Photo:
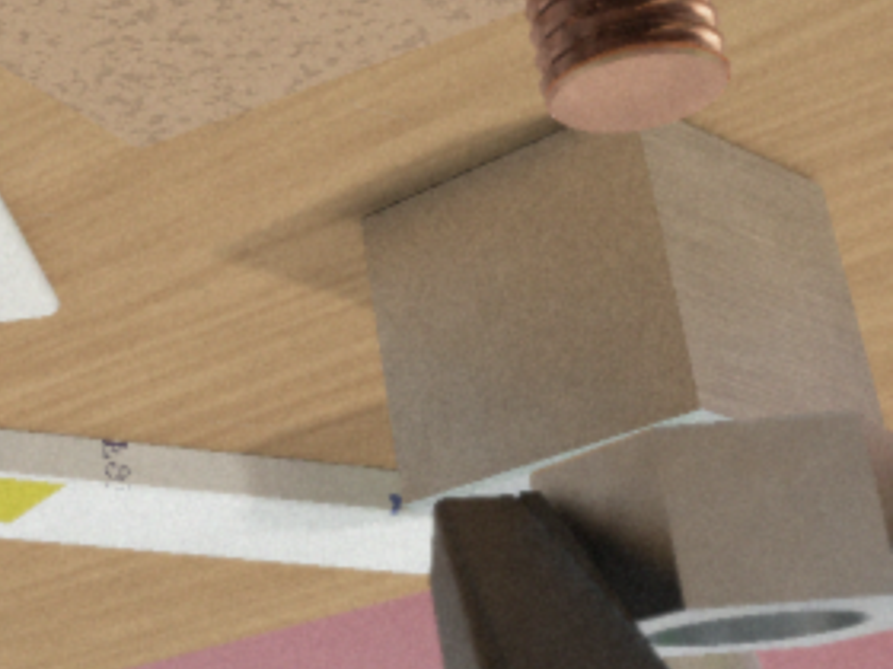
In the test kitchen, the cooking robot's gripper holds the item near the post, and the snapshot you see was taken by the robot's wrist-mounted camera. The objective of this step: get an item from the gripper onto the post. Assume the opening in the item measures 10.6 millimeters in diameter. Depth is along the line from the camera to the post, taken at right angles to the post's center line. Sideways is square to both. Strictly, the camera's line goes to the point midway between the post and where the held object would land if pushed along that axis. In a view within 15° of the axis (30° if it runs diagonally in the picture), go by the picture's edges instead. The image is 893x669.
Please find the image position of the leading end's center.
(718, 455)
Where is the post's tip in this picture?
(638, 94)
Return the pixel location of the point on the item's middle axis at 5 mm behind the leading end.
(739, 556)
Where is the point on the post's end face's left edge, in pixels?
(547, 112)
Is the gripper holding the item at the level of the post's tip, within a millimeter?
no
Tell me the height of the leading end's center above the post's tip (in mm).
20.3
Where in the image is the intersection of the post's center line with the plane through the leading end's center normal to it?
(718, 455)
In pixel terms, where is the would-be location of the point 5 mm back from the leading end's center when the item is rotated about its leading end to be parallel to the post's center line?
(740, 554)
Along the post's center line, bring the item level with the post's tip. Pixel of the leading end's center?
(638, 94)
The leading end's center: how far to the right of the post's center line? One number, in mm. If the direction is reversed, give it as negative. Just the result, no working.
0.0
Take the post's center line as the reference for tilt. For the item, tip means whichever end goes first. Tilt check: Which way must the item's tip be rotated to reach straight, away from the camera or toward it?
The tip must be rotated 5.3° away from the camera.
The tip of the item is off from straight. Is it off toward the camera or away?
toward
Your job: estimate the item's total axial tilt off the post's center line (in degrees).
5.3
